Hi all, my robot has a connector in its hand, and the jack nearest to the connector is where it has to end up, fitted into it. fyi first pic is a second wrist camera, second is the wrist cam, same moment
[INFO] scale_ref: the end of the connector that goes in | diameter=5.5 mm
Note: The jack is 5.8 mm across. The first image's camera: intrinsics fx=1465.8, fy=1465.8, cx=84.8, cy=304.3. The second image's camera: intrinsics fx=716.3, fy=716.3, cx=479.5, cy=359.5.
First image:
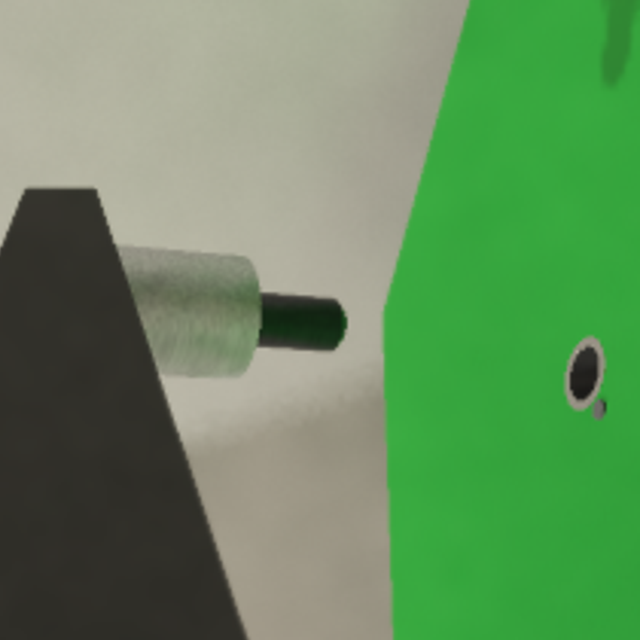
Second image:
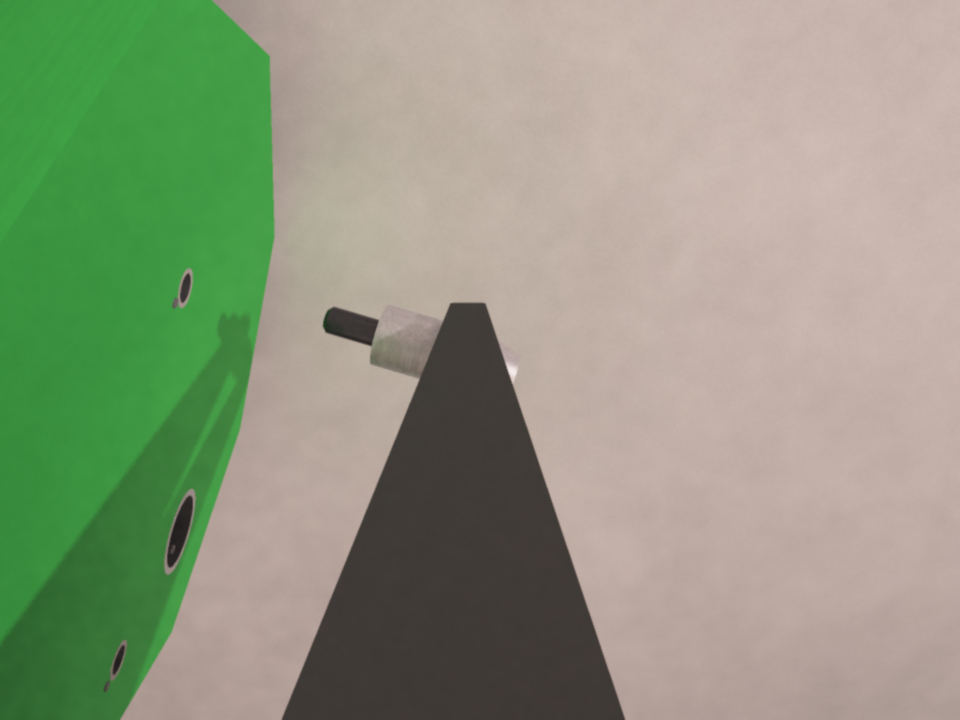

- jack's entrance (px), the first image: [584, 373]
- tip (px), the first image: [338, 325]
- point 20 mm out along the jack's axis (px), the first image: [403, 338]
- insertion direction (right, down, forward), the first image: [0.97, 0.18, 0.16]
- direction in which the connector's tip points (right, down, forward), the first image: [0.96, 0.07, 0.28]
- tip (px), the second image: [326, 318]
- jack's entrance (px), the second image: [185, 288]
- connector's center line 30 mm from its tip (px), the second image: [473, 362]
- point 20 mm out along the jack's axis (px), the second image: [290, 311]
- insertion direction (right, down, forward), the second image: [-0.97, -0.21, -0.12]
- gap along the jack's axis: 27.0 mm
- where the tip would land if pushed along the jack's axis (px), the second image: [185, 287]
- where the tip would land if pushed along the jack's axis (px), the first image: [584, 372]
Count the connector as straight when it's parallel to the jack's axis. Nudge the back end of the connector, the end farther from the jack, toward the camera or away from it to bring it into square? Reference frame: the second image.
Away from it
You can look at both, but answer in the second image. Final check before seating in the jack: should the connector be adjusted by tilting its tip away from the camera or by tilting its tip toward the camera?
It should be adjusted by tilting its tip 8° toward the camera.
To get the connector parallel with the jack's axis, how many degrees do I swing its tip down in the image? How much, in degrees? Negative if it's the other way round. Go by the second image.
4
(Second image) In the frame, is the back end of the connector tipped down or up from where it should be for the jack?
down
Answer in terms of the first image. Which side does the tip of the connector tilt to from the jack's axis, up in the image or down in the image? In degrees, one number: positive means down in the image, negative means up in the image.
-6
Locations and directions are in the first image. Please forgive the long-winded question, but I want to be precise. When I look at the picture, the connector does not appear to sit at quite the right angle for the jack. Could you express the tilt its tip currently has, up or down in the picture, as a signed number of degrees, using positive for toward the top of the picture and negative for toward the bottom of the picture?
+6°
